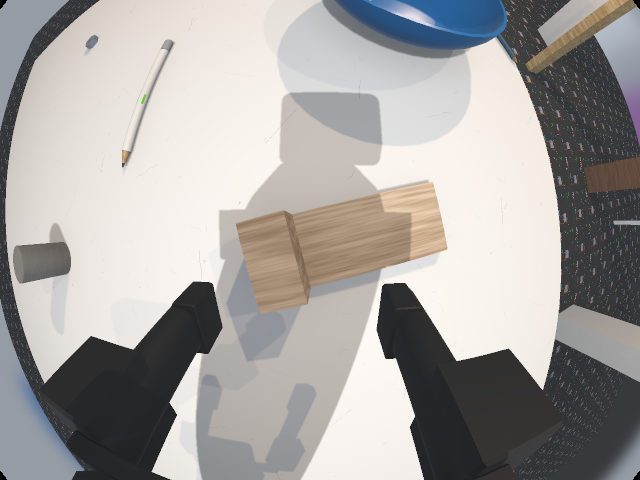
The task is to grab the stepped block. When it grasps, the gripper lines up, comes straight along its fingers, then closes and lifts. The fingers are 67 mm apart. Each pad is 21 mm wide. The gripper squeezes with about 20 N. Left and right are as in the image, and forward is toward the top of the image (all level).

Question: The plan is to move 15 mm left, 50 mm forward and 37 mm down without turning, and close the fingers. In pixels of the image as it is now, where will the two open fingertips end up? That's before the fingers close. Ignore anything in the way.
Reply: (218, 198) and (337, 195)

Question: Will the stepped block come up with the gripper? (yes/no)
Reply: no

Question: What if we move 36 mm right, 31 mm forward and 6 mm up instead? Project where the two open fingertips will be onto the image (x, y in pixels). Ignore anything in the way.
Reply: (300, 233) and (467, 233)
